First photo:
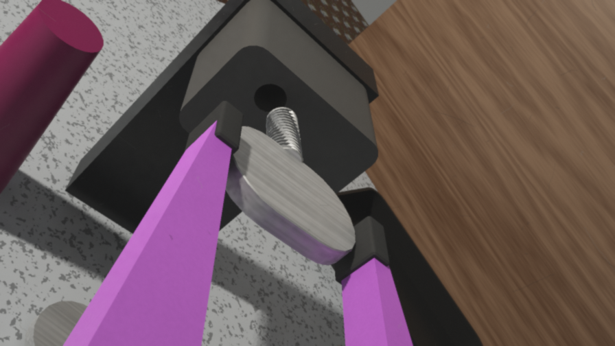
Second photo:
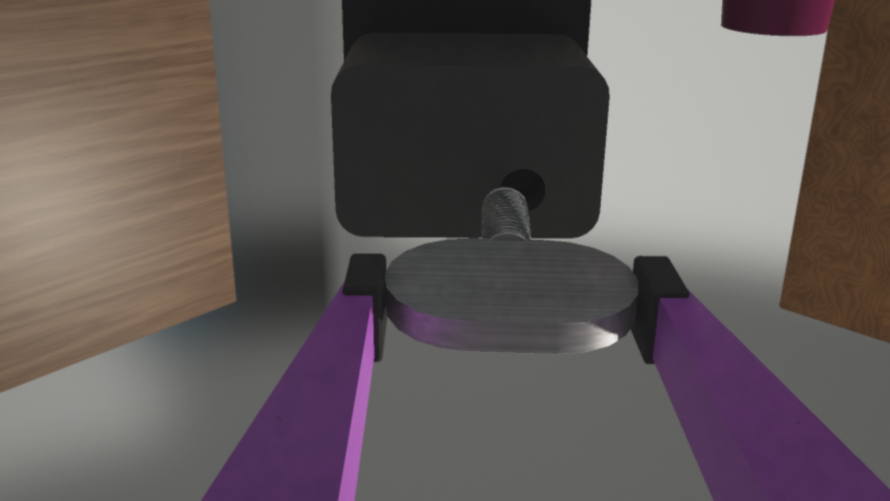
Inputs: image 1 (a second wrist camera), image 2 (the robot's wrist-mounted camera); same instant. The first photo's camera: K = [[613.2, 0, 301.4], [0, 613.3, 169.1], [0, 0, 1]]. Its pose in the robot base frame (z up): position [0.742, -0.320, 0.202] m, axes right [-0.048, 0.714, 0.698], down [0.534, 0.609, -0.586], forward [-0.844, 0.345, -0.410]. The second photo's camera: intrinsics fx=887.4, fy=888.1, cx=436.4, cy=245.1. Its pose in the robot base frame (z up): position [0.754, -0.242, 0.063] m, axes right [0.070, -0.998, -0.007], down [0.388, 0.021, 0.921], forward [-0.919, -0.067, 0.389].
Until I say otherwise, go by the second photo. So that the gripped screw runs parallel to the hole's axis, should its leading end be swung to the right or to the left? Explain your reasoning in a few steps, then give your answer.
Leading end at (504, 207)
50 mm back along its center line: (512, 327)
If it were straight, that would be at (524, 314)
The difference has a component of 14.9 px to the left
At about 6.11 px/mm, that's 14.9 / 6.11 = 2.4 mm
Its tail end leans asin(2.4 / 50) = 3° that way, so its leading end points to the right
Answer: Left
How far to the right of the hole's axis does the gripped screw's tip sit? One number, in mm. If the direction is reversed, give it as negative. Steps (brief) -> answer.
Leading end at (504, 207), hole at (522, 190)
Gap along the axis ≈ 8.9 mm
Pushed straight in, it lands at (501, 193)
Its miss has a component of 20.7 px to the left
Scale that way ≈ 4.47 px/mm
Offset = 20.7 / 4.47 = 4.6 mm
Answer: -4.6
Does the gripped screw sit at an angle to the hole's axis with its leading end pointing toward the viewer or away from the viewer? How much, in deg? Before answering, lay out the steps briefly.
If it were straight, the gripped screw would be seen about 21° from end-on
It's seen about 23° from end-on
Its tail end leans 23 - 21 = 2° away from the viewer, so its leading end points toward the viewer
Answer: Toward, 2 degrees
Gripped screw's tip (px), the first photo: (281, 120)
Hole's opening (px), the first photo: (270, 98)
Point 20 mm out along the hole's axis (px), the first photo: (267, 132)
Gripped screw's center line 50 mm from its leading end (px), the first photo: (290, 225)
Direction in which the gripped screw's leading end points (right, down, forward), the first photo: [-0.07, -0.57, 0.82]
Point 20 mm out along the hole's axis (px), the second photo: (530, 223)
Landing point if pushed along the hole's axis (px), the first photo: (282, 106)
